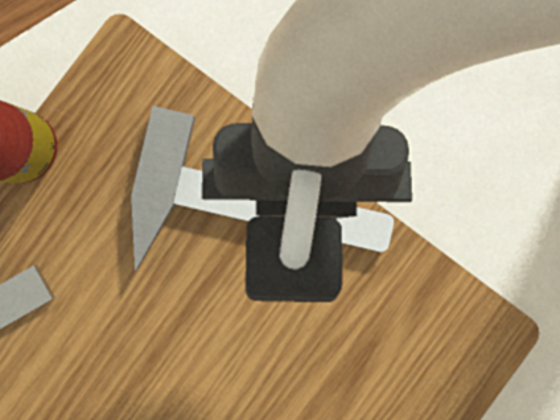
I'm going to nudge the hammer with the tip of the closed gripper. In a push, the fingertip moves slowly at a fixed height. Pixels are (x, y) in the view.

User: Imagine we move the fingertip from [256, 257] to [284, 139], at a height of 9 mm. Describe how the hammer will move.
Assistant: It slides, and turns counterclockwise by about 50° (seen from above).
